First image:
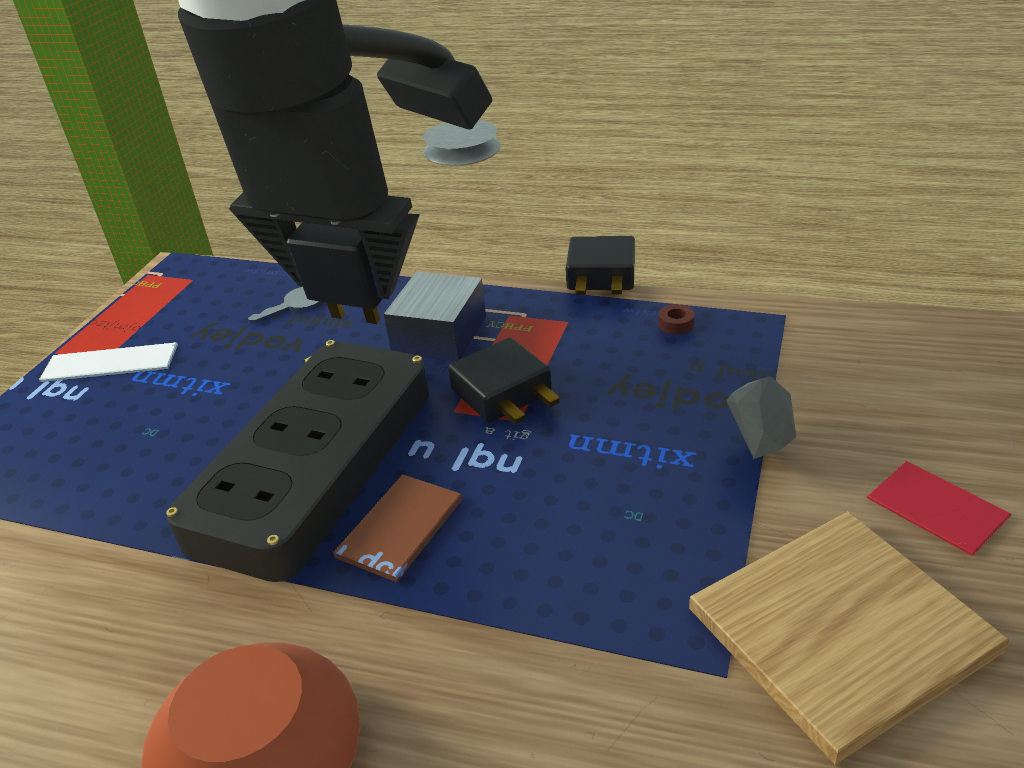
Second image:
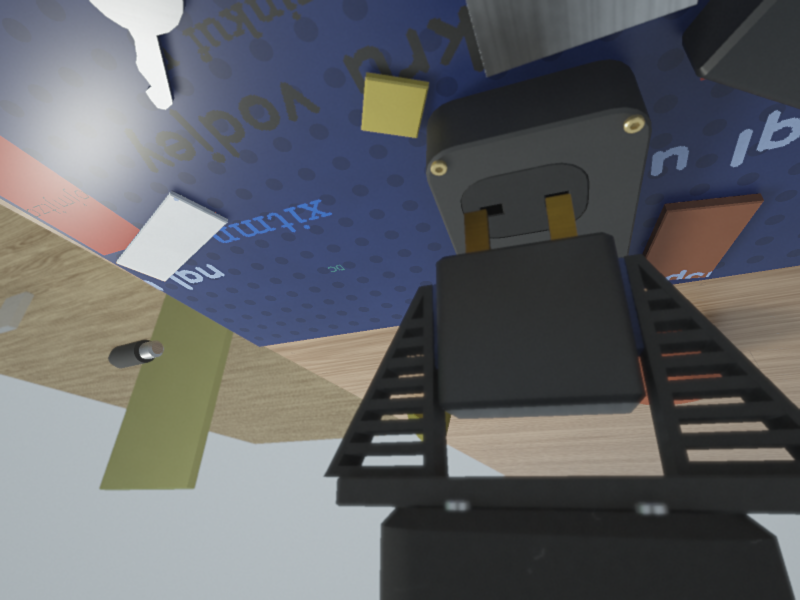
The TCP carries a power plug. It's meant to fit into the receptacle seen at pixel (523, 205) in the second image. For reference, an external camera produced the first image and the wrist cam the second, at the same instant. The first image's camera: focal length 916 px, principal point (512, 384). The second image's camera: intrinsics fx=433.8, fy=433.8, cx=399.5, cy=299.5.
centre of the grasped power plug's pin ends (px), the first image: (356, 319)
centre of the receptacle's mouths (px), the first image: (343, 377)
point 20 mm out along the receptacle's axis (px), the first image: (336, 347)
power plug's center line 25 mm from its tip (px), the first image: (344, 282)
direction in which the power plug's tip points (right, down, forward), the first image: [0.13, 0.72, 0.68]
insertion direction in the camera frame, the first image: [0.08, 0.79, 0.60]
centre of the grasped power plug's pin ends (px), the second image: (515, 206)
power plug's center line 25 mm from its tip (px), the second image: (524, 289)
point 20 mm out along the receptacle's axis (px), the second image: (530, 252)
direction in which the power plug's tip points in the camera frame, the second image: [0.01, -0.92, 0.38]
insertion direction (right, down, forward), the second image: [0.04, -0.87, 0.48]
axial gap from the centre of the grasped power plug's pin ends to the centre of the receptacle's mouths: 21.2 mm
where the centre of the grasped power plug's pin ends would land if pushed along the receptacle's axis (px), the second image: (509, 152)
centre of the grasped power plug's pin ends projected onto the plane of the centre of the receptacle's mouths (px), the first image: (363, 351)
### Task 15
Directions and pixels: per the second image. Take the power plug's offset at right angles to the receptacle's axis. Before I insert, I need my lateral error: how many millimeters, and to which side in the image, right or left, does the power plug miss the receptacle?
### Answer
2.4 mm, left
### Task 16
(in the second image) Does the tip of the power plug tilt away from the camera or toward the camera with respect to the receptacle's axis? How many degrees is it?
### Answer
toward, 6.6 deg
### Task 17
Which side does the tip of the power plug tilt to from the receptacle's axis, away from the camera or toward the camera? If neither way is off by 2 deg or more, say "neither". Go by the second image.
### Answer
toward
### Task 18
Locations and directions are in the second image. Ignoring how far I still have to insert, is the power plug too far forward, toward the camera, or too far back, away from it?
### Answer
It's too far forward.
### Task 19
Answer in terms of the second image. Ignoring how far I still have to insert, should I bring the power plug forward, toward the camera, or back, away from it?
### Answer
I should bring it back.
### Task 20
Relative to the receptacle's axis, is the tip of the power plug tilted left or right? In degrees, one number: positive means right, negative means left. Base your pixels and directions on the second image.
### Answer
0.5
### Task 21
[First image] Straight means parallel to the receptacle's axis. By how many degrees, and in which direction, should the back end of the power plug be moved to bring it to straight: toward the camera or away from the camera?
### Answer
4.8°, away from the camera
